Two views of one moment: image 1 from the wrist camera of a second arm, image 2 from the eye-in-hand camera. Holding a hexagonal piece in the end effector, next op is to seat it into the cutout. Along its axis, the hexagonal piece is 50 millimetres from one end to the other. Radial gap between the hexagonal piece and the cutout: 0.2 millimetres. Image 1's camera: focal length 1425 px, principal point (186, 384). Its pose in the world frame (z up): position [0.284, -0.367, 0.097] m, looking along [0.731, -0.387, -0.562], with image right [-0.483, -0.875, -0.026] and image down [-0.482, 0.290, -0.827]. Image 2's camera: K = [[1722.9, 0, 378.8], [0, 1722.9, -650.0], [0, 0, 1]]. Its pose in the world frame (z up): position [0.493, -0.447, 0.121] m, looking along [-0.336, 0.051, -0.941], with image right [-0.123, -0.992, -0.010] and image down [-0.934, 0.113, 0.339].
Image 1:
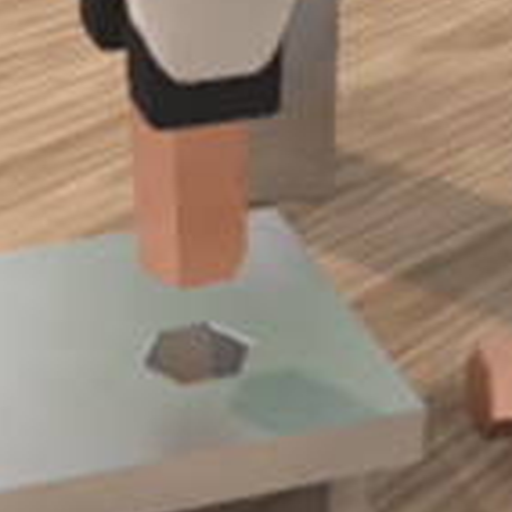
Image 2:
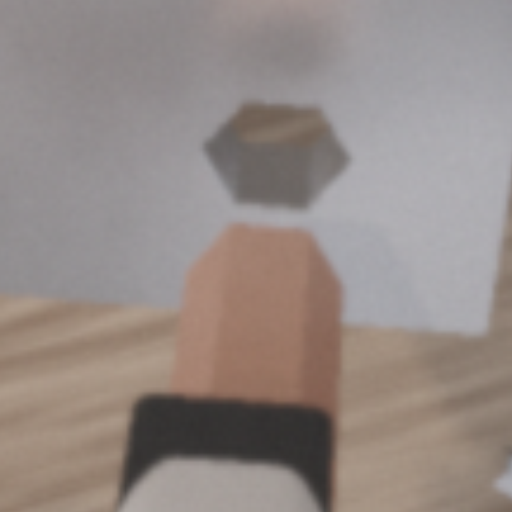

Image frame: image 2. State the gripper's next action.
It's lined up and straight, so push it straight in.
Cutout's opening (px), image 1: (196, 352)
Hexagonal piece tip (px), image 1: (193, 262)
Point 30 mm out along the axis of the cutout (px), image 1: (189, 75)
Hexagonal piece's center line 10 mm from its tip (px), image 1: (190, 170)
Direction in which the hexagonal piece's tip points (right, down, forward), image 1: [0.03, 0.82, 0.57]
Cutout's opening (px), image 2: (276, 158)
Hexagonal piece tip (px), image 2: (265, 272)
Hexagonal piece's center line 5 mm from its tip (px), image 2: (260, 334)
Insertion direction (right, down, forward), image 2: [0.01, -0.34, 0.94]
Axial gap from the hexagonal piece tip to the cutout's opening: 11 mm
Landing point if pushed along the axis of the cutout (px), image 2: (275, 157)
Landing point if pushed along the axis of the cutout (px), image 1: (195, 352)
